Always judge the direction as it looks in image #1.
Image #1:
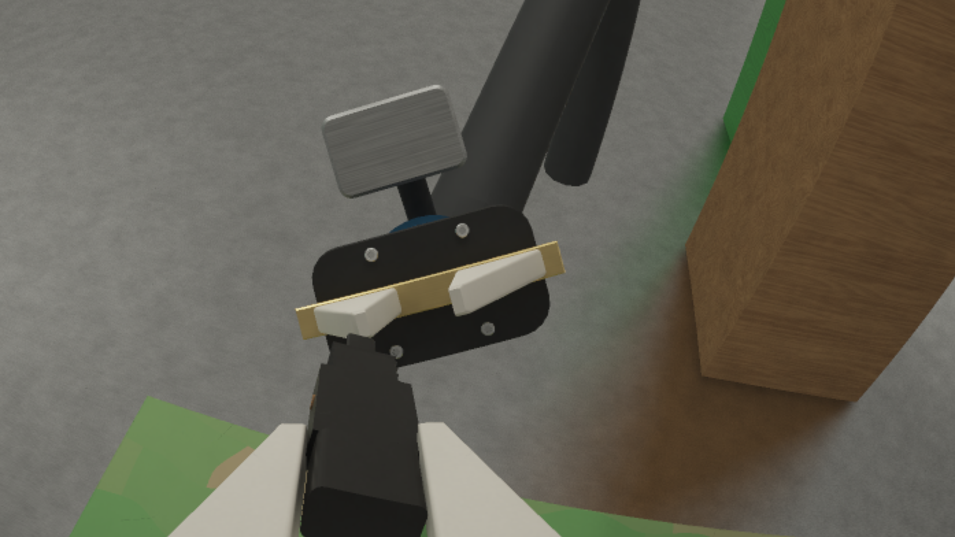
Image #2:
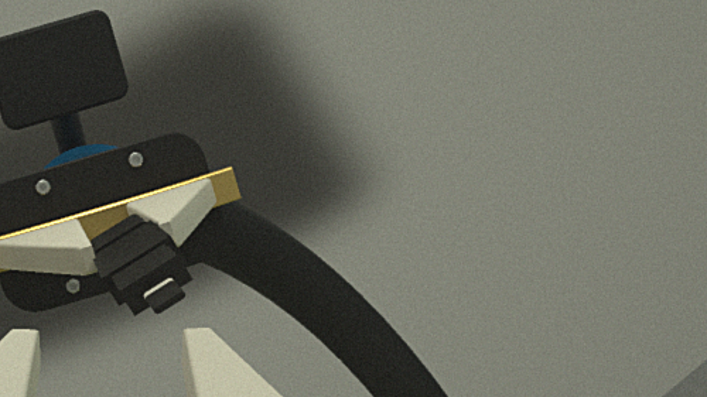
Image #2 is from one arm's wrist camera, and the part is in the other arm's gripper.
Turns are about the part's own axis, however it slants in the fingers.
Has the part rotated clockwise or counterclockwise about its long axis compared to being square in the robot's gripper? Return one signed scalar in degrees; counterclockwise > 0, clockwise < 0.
-15
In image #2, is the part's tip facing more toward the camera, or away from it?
toward
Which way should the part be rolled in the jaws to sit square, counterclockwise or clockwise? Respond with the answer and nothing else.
counterclockwise
